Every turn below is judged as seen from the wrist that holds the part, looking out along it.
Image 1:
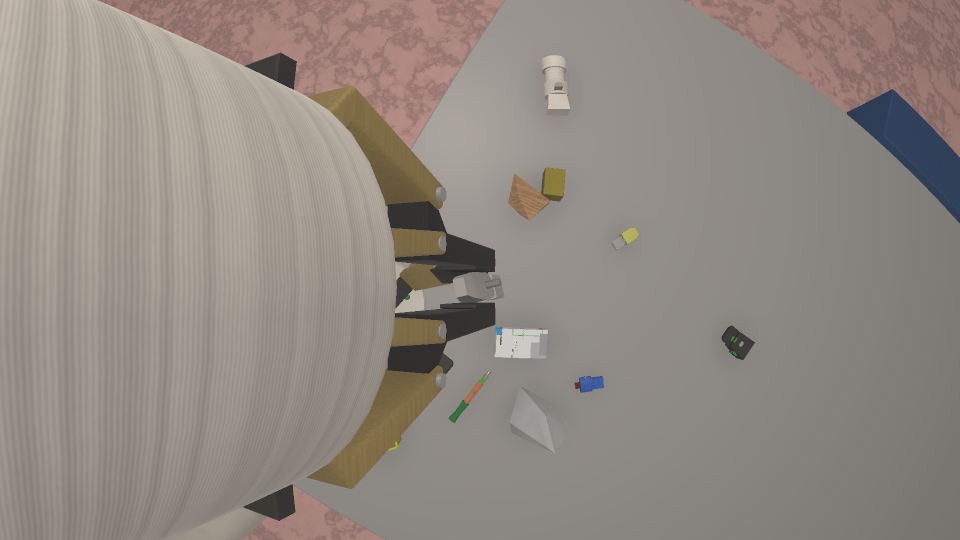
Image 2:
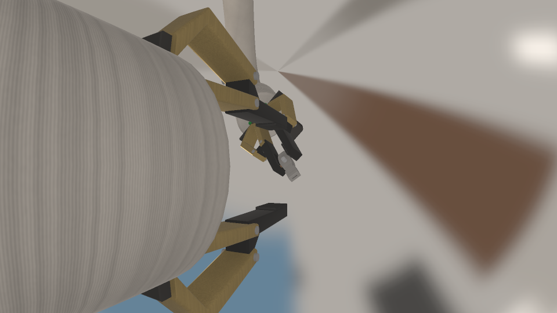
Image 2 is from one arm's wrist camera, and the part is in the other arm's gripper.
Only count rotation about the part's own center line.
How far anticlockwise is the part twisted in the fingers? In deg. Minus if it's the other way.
+14

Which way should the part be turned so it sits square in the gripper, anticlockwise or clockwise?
clockwise

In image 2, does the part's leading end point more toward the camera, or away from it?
toward
